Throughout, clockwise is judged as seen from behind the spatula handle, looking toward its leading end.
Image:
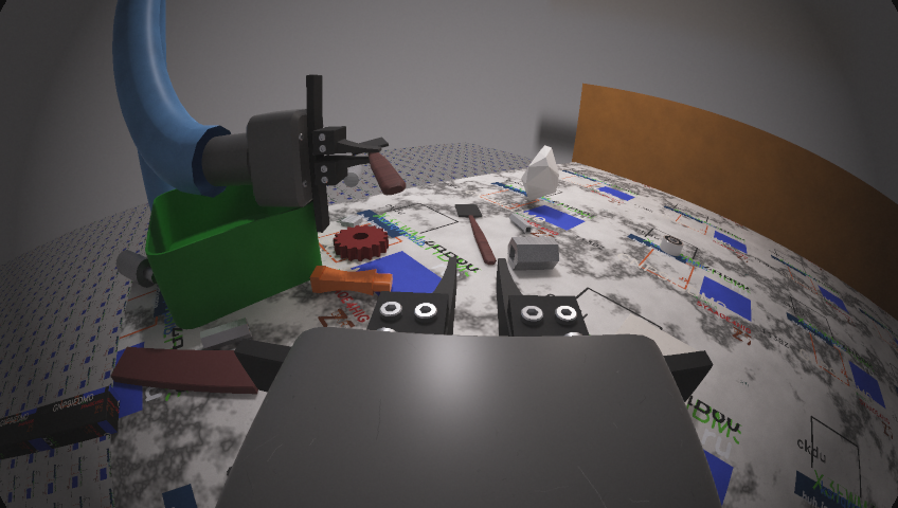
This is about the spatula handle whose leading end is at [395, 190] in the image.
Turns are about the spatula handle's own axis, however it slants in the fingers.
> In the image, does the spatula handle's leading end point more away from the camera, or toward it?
Toward

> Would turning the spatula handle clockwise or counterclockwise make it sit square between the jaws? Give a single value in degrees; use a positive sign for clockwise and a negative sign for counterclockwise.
-12
